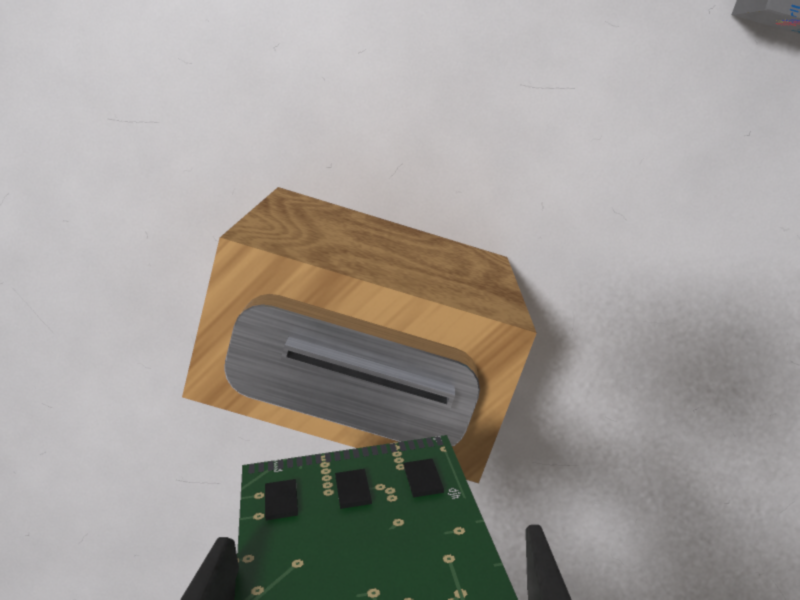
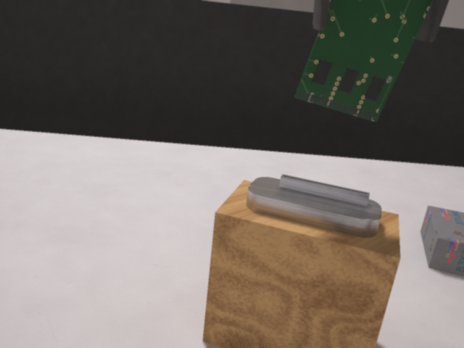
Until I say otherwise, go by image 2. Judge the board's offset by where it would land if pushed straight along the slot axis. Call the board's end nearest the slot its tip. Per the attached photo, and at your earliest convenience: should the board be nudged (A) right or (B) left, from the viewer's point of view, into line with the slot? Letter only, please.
A
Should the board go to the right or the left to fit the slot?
It should go to the right.
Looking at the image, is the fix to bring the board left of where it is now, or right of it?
The fix is to bring it right.
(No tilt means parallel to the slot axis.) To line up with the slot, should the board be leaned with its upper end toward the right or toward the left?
Its upper end should be leaned toward the left.
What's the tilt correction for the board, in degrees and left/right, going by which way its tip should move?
12° right
